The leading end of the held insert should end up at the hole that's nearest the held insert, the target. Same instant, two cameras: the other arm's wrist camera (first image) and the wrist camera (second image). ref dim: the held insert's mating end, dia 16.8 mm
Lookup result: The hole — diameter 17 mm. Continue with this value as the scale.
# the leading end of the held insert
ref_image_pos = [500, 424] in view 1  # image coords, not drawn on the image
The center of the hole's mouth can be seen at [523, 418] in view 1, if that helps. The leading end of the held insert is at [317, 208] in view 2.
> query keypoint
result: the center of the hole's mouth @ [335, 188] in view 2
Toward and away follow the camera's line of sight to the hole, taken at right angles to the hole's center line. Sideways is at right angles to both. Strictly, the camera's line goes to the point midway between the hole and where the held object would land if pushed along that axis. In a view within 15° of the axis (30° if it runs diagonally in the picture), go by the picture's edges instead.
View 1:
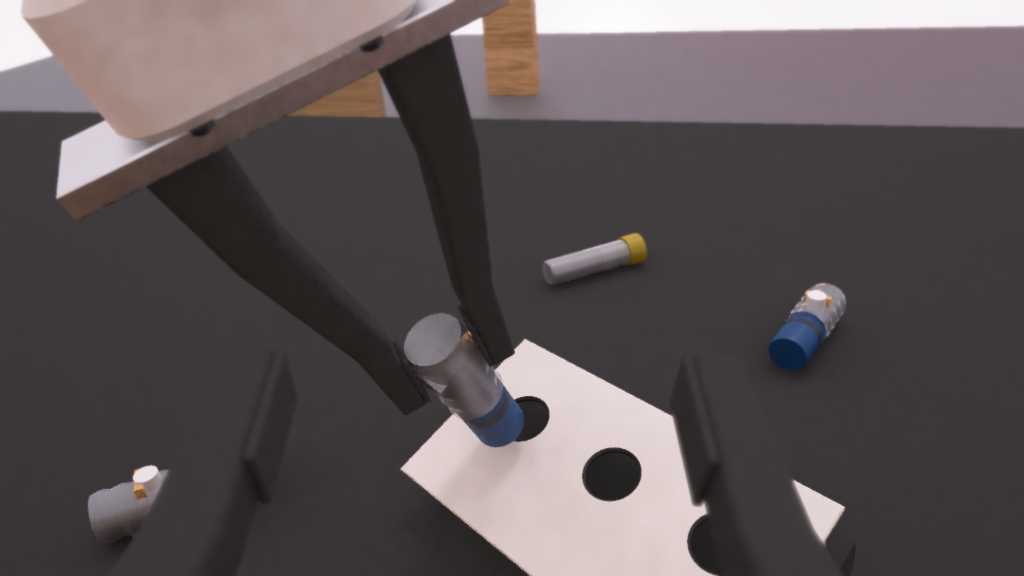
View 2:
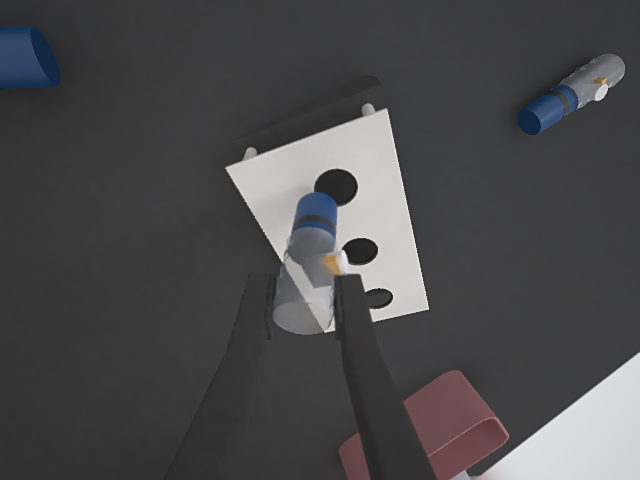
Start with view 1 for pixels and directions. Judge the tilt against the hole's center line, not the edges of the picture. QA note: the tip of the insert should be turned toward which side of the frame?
Left
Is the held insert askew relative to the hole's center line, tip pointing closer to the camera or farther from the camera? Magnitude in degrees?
Farther, 5 degrees
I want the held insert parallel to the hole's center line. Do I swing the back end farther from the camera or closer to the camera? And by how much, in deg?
Farther, 5 degrees
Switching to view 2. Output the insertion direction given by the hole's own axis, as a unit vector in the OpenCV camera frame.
[-0.02, -0.65, 0.76]
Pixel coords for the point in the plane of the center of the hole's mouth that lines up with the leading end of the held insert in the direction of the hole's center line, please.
[317, 197]
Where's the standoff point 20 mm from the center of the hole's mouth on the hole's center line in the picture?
[339, 216]
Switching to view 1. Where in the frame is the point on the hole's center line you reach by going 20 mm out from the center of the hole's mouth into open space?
[506, 383]
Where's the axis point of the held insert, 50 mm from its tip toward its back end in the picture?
[436, 344]
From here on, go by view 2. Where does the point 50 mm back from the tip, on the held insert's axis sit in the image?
[303, 311]
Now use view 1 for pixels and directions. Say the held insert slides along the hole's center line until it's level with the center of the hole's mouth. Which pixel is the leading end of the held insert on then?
[508, 438]
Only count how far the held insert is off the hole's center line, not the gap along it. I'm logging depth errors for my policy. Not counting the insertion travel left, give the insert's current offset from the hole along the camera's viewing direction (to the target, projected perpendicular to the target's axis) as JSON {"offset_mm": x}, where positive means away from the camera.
{"offset_mm": -4.7}
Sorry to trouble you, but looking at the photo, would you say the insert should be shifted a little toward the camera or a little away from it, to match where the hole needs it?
away
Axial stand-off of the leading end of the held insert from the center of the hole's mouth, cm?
0.85 cm
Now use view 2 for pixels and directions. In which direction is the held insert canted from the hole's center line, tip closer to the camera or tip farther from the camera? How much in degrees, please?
Closer, 4 degrees
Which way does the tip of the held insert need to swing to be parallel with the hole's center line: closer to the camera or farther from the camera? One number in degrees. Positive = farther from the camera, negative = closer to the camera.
4
